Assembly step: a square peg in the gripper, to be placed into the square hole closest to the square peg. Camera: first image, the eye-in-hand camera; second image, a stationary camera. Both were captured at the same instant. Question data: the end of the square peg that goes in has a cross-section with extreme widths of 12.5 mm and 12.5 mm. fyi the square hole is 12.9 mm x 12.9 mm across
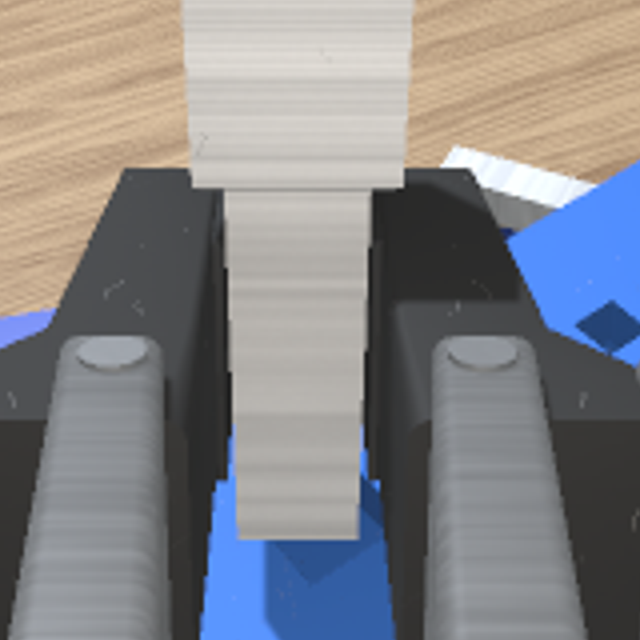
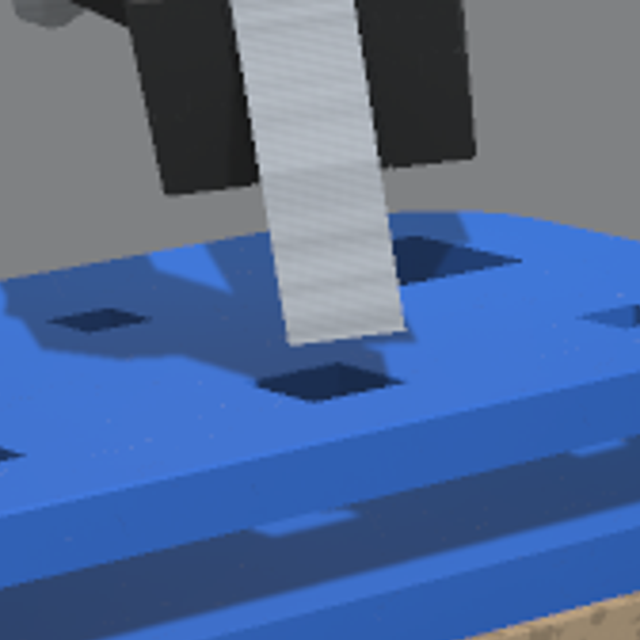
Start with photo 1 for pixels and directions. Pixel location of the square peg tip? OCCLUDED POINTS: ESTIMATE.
(297, 493)
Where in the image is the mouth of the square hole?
(324, 512)
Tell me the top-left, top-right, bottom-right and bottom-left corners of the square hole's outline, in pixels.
(244, 505), (337, 447), (406, 519), (311, 583)
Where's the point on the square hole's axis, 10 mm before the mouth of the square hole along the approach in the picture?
(317, 456)
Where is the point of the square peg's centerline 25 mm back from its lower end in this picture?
(297, 321)
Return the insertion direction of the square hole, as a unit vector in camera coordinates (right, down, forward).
[0.09, 0.73, 0.68]
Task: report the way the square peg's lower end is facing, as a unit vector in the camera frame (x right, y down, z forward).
[0.00, 0.78, 0.62]
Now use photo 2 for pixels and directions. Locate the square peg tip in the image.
(344, 320)
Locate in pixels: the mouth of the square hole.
(326, 382)
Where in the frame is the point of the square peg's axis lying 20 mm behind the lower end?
(315, 141)
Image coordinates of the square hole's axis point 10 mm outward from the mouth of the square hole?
(319, 291)
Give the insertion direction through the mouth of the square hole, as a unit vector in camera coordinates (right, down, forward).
[0.00, 0.92, 0.38]
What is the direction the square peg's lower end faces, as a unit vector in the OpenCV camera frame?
[0.07, 0.88, 0.47]
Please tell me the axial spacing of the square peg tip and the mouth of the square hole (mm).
6 mm
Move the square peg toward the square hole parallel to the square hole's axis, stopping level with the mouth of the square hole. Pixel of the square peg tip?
(348, 377)
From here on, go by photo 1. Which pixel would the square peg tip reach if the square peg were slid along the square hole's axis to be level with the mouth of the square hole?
(302, 527)
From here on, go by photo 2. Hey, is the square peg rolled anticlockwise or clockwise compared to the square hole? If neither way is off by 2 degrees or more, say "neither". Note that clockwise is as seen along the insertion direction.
Clockwise
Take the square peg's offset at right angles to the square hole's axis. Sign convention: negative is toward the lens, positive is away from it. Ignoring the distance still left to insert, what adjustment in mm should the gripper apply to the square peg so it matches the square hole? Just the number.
-2
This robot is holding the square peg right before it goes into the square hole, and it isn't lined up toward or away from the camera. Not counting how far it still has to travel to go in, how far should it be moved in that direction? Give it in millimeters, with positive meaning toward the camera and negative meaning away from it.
+2 mm
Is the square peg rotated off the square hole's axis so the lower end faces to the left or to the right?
Right
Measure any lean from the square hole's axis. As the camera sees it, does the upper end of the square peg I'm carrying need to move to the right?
Yes
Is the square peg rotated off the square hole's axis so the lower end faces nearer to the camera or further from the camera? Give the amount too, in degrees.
Further, 4 degrees
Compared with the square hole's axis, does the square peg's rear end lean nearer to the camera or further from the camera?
Nearer
